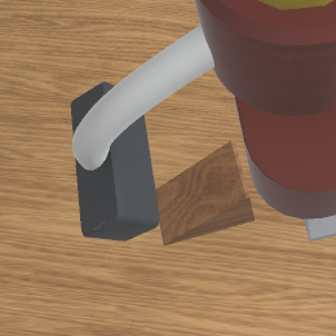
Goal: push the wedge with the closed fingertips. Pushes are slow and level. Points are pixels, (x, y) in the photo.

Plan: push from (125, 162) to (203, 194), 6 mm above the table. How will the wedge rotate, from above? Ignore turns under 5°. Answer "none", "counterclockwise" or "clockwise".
counterclockwise
